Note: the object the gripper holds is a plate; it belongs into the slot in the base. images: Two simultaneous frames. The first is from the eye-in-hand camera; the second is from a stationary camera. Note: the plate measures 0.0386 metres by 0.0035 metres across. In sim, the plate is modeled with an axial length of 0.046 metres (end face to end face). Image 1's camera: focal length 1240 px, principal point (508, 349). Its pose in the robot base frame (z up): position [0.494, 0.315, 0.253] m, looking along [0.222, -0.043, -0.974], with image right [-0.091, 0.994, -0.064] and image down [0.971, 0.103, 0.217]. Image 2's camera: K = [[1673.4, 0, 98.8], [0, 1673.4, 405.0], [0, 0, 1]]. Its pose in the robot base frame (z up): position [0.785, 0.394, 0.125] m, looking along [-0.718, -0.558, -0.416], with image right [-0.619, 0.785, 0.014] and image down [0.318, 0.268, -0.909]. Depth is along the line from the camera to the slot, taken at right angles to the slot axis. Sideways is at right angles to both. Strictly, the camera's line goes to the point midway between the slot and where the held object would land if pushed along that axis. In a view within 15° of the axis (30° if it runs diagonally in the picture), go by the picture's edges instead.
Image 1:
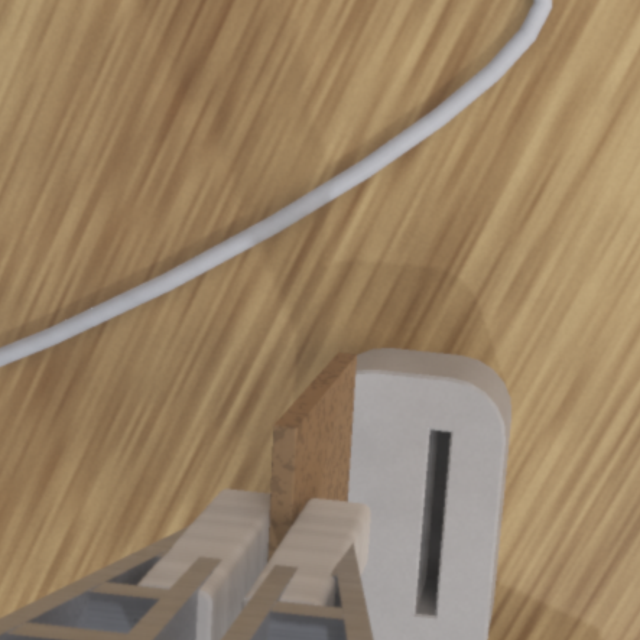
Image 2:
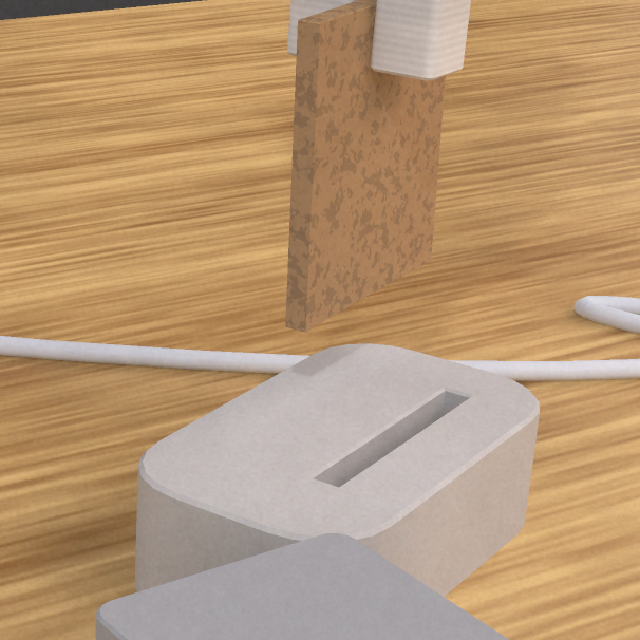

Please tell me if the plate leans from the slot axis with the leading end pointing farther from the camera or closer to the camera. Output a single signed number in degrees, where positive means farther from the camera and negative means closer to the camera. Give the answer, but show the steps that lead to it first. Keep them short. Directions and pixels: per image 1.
If it were straight, the plate would be seen about 21° from end-on
It's seen about 22° from end-on
Its rear end leans 22 - 21 = 1° farther from the camera, so its leading end points closer to the camera
Answer: -1
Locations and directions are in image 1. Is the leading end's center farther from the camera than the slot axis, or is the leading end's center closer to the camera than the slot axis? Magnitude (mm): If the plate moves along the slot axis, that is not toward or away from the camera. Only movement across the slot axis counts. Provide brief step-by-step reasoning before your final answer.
Image 1: leading end at (341, 452), slot at (432, 525)
Image 2: leading end at (361, 292), slot at (395, 433)
Let g be the gap along the axis, d the offset away from image 1's camera, and s the offset to the right in image 1
s ≈ -21.9 mm
In image 1 it looks -7.2 mm out along the axis: 0.37 g + 0.92 d + 0.11 s = -7.2
In image 2 it looks 21.4 mm out along the axis: 0.91 g - 0.29 d - 0.31 s = 21.4
Solving: g = 12.8 mm, d = -10.3 mm
Answer: closer, 10.3 mm
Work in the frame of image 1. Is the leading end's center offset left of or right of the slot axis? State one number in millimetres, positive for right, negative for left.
-21.9
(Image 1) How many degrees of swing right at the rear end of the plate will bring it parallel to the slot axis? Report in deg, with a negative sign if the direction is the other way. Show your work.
Leading end at (341, 452)
20 mm back along its center line: (317, 489)
If it were straight, that would be at (319, 487)
The difference has a component of 0.6 px left
At about 5.84 px/mm, that's 0.6 / 5.84 = 0.1 mm
Its rear end leans asin(0.1 / 20) = 0° that way
Answer: 0
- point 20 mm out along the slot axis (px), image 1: (418, 563)
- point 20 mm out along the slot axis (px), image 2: (407, 305)
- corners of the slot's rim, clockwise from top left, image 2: (311, 476), (445, 388), (470, 395), (338, 485)
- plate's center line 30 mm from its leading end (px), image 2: (373, 103)
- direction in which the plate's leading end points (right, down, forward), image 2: [0.01, 0.91, 0.42]
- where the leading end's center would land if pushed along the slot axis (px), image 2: (355, 368)
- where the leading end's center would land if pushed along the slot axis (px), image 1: (354, 433)
